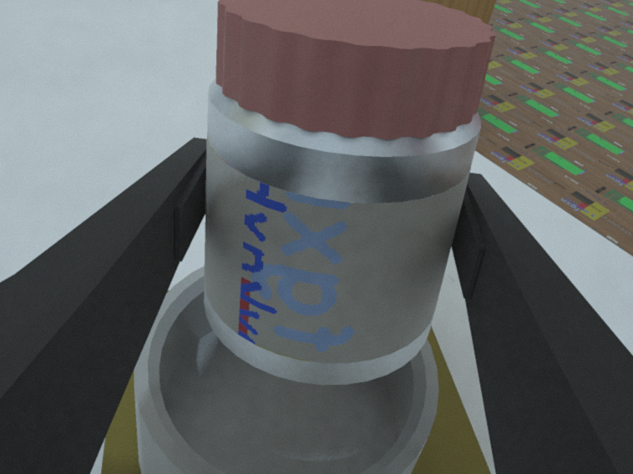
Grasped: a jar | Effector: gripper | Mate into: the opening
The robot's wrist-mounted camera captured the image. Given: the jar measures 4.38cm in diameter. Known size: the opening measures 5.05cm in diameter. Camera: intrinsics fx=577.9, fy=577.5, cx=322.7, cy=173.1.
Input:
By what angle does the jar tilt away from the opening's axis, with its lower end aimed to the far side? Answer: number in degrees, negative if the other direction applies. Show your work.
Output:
If it were straight, the jar would be seen about 42° from end-on
It's seen about 50° from end-on
Its top leans 50 - 42 = 8° to the far side, so its lower end points to the near side
=> -8
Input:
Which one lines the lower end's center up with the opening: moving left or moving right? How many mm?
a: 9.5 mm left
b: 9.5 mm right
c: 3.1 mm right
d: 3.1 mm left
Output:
d
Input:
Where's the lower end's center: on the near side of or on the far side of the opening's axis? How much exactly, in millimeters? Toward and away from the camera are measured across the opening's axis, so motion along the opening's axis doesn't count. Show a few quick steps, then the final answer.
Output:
Lower end at (317, 305), opening at (291, 354)
Gap along the axis ≈ 9.3 mm
Pushed straight in, it lands at (311, 335)
Its miss has a component of 22.5 px to the far side
Scale that way ≈ 4.07 px/mm
Offset = 22.5 / 4.07 = 5.5 mm
=> far side, 5.5 mm
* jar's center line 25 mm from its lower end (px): (332, 194)
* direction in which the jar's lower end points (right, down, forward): [-0.11, 0.89, 0.45]
